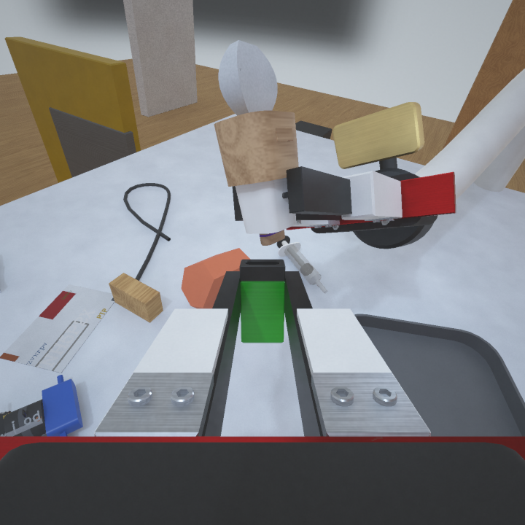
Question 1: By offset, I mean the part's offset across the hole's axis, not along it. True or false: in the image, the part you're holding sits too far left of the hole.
False
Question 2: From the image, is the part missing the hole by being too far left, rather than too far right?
No
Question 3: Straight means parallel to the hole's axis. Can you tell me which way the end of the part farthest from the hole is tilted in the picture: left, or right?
Left
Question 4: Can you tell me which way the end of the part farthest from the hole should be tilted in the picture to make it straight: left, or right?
Right
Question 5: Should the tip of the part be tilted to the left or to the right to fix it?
The tip should be tilted to the left.
